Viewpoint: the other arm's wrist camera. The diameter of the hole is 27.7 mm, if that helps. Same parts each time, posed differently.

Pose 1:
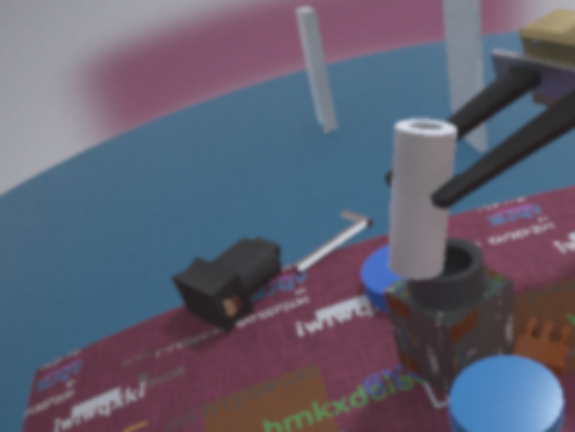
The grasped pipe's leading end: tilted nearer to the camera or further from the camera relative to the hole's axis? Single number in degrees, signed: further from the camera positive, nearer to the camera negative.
-7.3
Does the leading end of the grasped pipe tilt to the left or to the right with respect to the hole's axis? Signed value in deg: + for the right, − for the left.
-10.5
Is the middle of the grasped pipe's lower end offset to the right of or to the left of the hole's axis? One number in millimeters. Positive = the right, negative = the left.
-14.9

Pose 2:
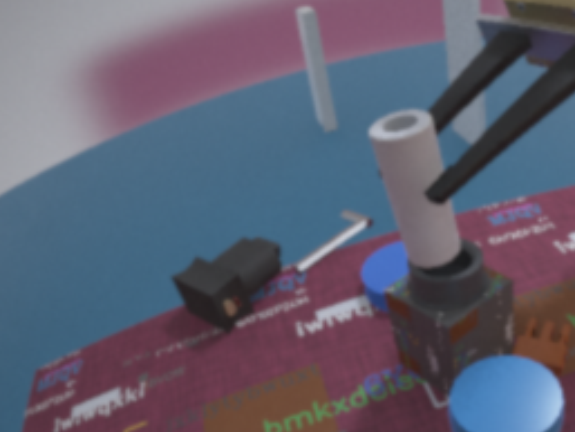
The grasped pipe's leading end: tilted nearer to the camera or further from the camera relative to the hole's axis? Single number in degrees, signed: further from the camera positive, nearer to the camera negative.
4.8
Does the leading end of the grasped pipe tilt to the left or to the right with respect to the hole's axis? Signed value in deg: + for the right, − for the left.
6.1
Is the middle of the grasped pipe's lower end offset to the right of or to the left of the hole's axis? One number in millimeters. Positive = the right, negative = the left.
-5.2

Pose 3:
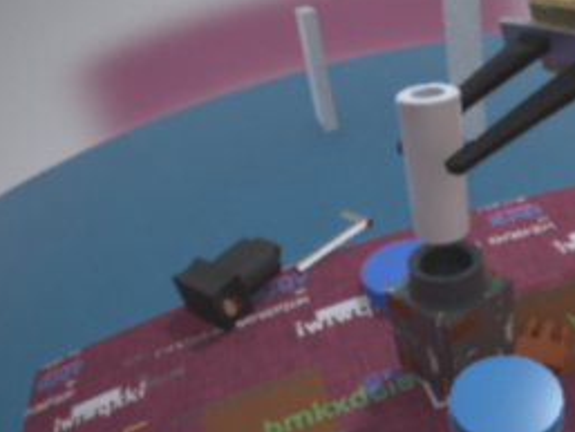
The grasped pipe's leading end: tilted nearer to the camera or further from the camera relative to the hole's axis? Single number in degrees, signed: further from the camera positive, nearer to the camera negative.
0.0
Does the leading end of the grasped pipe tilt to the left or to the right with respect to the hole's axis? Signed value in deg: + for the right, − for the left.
0.0
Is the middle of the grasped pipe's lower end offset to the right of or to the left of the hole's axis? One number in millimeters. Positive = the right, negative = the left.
0.0

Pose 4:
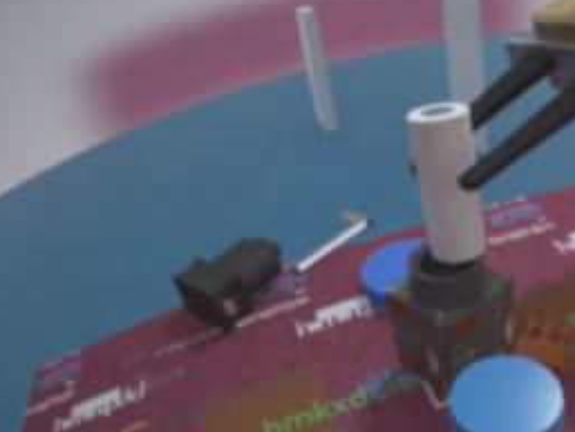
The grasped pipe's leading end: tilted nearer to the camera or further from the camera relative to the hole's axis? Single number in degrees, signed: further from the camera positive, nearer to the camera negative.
-4.1
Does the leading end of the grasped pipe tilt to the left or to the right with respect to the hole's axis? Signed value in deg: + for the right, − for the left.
3.4
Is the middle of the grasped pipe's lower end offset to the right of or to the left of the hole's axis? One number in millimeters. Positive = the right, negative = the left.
7.4

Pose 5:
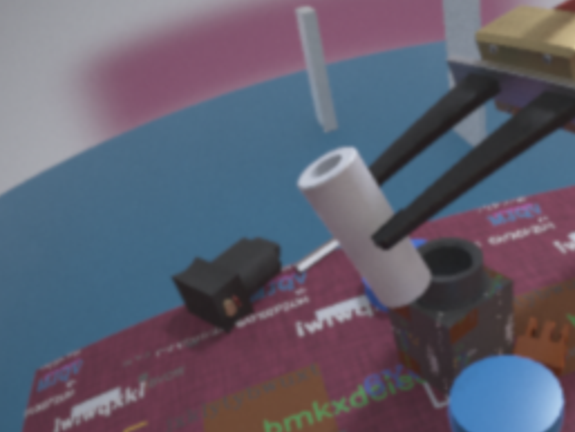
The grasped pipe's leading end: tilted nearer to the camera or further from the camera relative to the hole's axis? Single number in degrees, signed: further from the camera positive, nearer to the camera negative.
0.6
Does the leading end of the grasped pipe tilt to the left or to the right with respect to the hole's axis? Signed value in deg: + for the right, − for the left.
18.8
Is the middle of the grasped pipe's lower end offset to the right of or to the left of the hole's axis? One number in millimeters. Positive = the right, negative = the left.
-21.4

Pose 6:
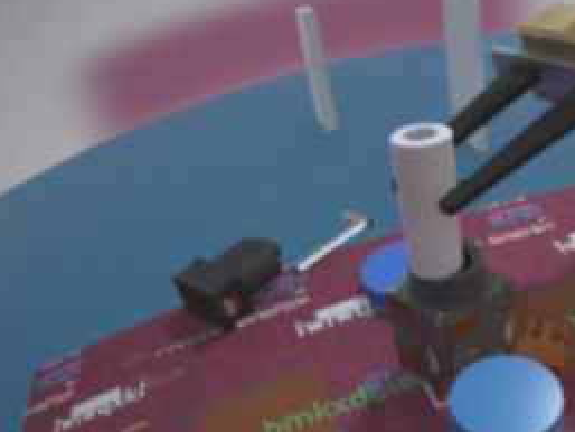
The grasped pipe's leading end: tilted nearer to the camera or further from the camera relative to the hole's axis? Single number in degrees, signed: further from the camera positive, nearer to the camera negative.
0.0
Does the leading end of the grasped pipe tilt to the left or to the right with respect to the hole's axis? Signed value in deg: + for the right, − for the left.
0.0
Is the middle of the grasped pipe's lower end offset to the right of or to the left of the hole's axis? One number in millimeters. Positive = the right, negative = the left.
-4.9

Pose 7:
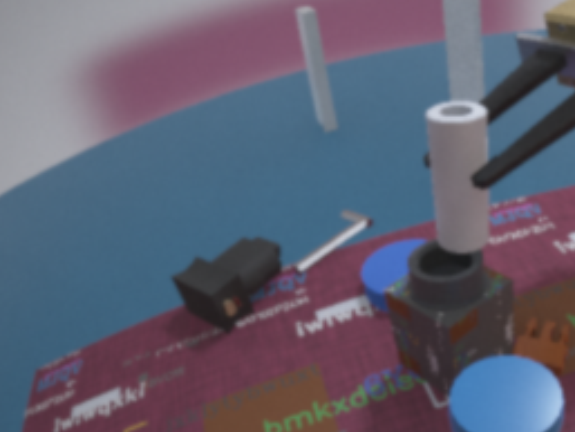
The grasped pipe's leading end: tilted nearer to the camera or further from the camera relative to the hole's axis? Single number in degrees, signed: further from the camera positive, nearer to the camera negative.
1.2
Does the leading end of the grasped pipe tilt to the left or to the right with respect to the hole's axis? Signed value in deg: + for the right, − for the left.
-0.9
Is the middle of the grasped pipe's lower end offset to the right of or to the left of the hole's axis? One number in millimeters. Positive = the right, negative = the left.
10.4

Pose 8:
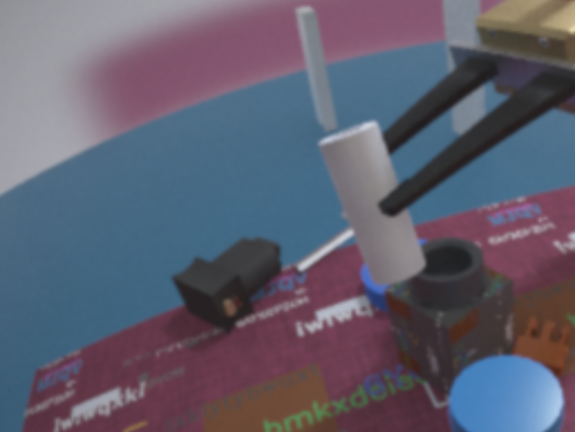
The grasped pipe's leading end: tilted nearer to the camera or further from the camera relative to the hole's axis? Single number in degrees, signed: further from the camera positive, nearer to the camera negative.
-14.7
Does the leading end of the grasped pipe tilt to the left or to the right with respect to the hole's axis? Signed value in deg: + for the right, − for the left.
10.4
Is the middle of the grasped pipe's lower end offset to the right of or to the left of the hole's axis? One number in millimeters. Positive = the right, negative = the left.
-23.3
